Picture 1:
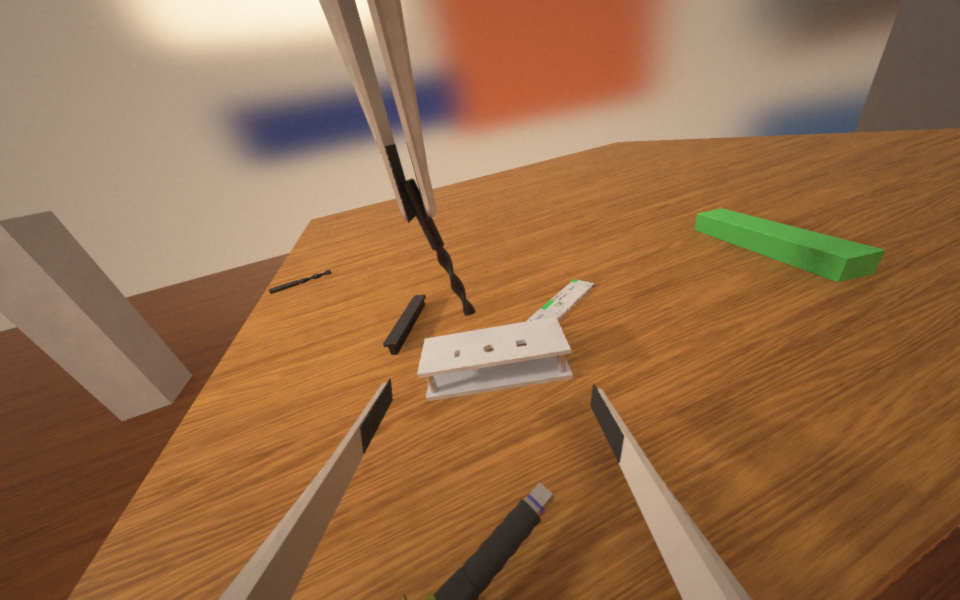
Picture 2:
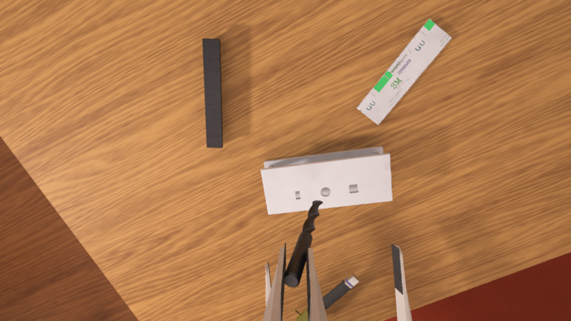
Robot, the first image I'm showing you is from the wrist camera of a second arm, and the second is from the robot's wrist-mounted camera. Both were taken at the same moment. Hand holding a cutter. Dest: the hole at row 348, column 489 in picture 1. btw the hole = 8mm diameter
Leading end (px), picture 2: (317, 202)
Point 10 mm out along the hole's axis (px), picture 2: (326, 197)
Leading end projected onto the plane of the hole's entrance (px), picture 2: (315, 188)
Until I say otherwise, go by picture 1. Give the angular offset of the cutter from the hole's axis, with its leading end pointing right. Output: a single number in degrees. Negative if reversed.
11
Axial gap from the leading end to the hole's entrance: 27 mm
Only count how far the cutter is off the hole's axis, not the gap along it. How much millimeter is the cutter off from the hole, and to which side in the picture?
7 mm to the left
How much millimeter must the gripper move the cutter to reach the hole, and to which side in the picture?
7 mm to the right
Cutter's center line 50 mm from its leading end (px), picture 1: (436, 243)
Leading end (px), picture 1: (470, 313)
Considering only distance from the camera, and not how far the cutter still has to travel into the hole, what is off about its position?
It is too far from the camera
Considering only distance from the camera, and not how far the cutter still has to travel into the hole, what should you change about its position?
Move it closer to the camera
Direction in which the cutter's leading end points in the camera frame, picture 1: [0.37, 0.81, 0.45]
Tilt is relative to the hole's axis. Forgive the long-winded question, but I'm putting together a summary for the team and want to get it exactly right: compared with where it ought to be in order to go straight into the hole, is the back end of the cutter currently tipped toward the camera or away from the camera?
Away
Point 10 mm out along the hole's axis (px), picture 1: (486, 336)
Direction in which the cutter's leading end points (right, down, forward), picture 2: [0.23, -0.28, 0.93]
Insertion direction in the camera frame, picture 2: [0.04, -0.27, 0.96]
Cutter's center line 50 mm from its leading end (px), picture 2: (305, 239)
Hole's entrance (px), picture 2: (325, 192)
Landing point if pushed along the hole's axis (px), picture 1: (478, 346)
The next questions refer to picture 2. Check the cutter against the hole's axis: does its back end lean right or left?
Left
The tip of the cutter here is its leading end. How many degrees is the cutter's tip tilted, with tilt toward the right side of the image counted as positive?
11°
